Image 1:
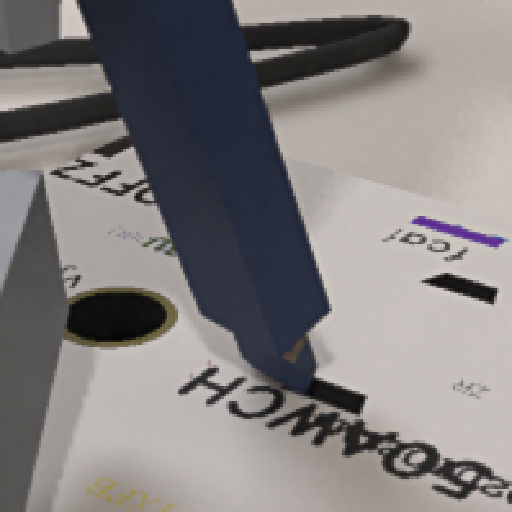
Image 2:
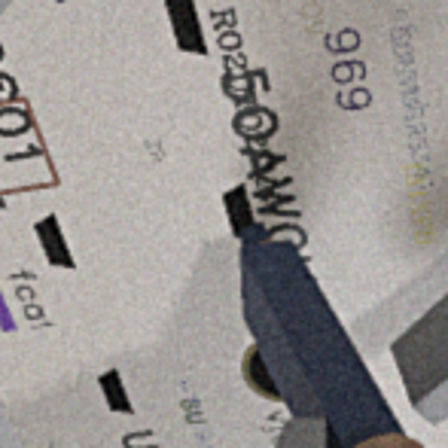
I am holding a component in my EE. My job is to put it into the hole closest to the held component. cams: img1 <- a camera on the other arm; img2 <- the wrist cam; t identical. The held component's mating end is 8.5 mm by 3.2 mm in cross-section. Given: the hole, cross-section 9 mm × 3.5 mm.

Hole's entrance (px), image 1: [329, 393]
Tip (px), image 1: [287, 373]
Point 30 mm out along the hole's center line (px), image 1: [334, 93]
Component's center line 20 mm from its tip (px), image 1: [231, 217]
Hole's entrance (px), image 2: [239, 214]
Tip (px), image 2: [249, 246]
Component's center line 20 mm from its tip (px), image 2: [293, 329]
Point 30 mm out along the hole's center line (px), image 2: [216, 350]
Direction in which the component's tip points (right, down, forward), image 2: [-0.33, -0.65, 0.68]
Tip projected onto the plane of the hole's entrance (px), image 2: [250, 243]
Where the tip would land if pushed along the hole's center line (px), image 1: [287, 380]
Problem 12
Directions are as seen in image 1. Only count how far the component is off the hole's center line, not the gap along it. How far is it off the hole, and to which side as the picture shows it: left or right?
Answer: 4.0 mm to the left
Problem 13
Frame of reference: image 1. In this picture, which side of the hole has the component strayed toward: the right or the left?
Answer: It has strayed toward the left.
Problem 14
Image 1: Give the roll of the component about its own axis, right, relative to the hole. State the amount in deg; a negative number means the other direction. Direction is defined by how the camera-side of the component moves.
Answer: -12
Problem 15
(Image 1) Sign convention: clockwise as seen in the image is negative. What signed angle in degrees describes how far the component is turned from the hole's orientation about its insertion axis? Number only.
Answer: -12
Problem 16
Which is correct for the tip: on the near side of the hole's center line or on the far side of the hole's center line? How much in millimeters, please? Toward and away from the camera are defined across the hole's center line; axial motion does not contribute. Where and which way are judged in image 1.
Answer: Far side, 2.4 mm
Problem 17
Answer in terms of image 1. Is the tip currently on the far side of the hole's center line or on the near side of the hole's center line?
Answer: Far side
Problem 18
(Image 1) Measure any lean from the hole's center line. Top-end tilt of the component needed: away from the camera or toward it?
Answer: The top end needs tilting 15° away from the camera.
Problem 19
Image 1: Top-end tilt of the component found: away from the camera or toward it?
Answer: The top end is tilted 15° toward the camera.
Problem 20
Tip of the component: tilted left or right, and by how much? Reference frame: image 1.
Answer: Right by 14°
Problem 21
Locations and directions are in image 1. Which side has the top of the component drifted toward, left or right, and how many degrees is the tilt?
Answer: Left, 14°
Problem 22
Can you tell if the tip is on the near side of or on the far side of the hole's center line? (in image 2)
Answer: Far side
